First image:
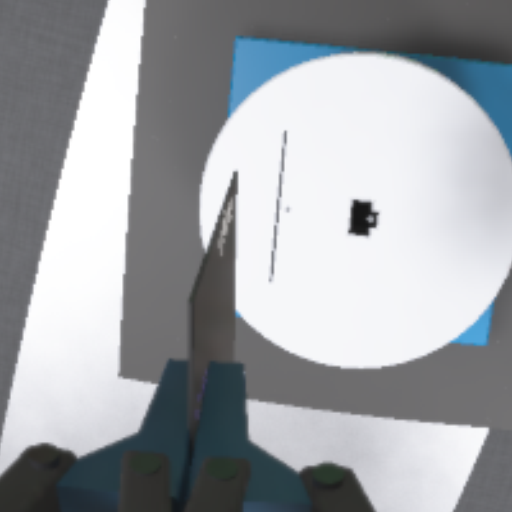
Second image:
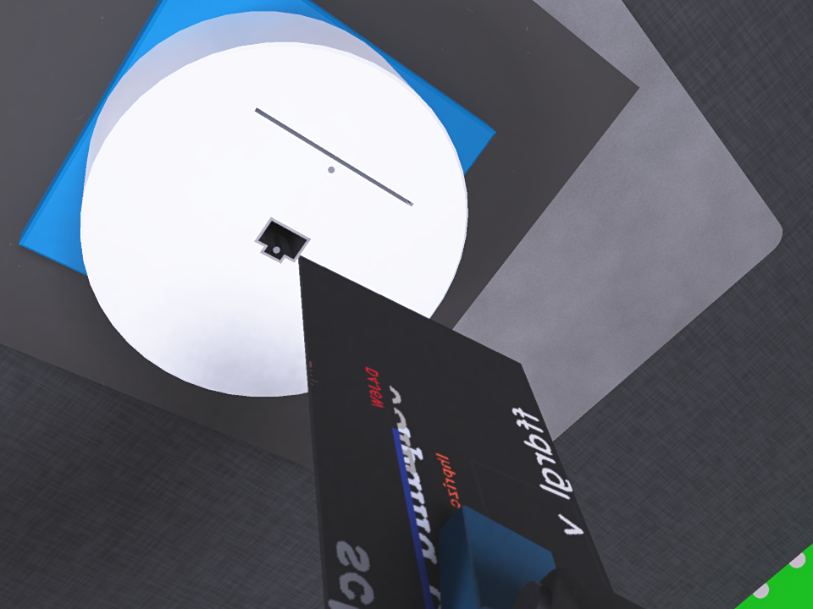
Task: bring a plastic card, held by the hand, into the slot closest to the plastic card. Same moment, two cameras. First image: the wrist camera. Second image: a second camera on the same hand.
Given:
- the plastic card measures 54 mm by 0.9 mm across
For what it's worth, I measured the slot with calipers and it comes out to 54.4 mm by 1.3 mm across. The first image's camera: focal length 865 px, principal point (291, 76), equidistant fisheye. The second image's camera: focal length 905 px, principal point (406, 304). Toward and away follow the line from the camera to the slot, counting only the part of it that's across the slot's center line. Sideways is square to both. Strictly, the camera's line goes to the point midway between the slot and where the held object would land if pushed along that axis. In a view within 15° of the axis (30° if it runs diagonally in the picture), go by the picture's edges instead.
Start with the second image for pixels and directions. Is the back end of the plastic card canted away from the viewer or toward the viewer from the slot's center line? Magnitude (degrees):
Away, 0.3°
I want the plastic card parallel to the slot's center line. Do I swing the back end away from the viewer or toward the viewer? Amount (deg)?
Toward, 0.3°
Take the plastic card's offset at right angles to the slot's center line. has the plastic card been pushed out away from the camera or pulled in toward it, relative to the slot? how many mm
pushed out away from the camera, 1 mm
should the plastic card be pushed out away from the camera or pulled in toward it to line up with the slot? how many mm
pulled in toward the camera, 1 mm
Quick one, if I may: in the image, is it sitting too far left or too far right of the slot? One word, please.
left
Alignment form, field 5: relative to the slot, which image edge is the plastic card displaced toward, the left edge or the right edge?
Left edge
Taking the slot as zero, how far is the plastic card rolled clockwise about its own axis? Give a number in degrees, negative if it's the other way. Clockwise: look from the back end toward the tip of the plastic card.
-3.5
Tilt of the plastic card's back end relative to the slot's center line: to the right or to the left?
Left
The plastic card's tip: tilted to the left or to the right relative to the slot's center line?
Right
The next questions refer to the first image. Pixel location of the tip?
(234, 276)
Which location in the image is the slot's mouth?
(278, 208)
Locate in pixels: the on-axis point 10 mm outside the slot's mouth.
(273, 213)
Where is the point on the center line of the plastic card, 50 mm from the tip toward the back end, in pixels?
(214, 363)
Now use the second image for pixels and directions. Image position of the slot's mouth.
(338, 159)
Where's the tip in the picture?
(415, 313)
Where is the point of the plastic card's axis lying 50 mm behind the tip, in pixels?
(463, 491)
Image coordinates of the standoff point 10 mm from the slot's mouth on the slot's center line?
(345, 172)
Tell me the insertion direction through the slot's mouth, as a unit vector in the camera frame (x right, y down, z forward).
[-0.26, -0.48, 0.84]
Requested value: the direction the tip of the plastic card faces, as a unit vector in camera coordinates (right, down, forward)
[-0.14, -0.54, 0.83]
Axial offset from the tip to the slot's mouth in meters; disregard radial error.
0.086 m
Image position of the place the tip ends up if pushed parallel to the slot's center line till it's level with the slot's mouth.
(334, 164)
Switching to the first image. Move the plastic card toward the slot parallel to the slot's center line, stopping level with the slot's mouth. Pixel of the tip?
(282, 208)
